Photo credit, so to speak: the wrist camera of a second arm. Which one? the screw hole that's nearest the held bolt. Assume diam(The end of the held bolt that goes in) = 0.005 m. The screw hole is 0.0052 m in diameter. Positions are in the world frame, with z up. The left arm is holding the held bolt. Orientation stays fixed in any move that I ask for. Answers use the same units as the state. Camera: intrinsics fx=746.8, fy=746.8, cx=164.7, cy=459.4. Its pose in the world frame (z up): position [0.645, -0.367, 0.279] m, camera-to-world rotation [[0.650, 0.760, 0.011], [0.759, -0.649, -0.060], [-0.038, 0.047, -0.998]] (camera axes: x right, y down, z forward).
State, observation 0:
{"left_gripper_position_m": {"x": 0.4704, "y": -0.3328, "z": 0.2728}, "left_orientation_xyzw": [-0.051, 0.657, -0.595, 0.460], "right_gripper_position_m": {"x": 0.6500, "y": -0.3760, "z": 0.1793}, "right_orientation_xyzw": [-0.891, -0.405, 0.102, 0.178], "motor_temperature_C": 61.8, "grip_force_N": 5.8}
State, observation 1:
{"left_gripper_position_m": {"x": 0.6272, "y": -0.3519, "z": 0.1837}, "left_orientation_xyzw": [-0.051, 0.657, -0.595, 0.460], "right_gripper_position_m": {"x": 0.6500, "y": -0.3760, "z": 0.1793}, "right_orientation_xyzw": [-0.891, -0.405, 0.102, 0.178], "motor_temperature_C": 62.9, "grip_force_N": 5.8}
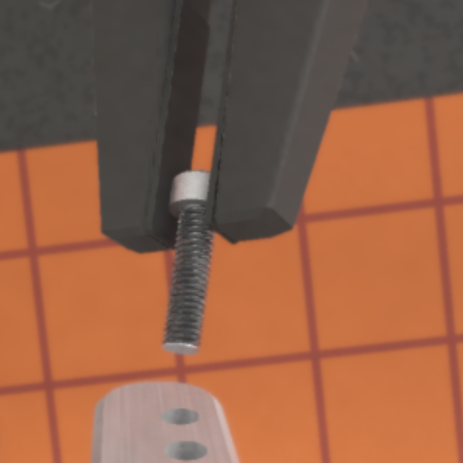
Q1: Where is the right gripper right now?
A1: {"x": 0.6500, "y": -0.3760, "z": 0.1793}
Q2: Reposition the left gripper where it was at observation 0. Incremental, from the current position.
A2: {"x": -0.1568, "y": 0.0191, "z": 0.0891}
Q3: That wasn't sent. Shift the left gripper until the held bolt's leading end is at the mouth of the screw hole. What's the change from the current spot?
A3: {"x": 0.0062, "y": -0.0055, "z": -0.0038}
